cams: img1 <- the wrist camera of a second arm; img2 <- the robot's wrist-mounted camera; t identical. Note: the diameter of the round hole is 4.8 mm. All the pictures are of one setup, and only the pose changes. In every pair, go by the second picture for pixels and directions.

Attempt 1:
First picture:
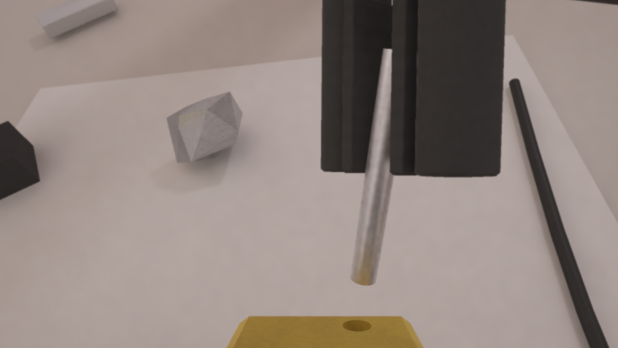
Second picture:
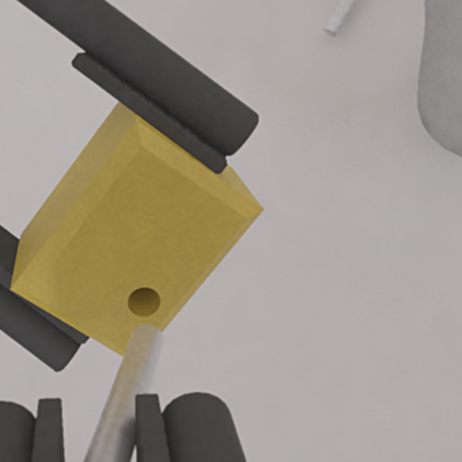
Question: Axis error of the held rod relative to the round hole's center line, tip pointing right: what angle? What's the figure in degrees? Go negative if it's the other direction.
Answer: 15
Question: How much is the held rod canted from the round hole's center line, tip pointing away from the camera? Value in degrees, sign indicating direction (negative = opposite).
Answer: 7
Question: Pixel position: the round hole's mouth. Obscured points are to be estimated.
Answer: (144, 302)
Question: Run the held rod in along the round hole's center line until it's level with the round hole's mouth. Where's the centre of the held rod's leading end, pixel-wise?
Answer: (141, 308)

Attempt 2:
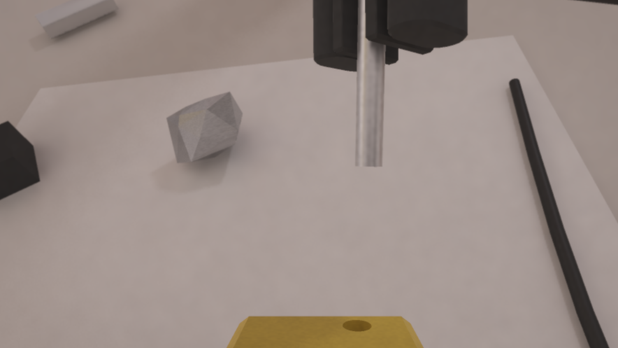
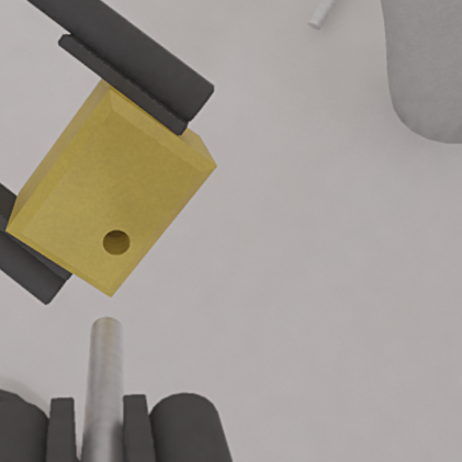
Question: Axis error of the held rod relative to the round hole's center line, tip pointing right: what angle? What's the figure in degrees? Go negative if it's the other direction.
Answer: 2
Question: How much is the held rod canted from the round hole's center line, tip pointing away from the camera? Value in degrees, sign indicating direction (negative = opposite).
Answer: 0
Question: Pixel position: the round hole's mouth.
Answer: (116, 242)
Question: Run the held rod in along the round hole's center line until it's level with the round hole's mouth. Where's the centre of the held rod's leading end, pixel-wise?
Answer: (104, 245)
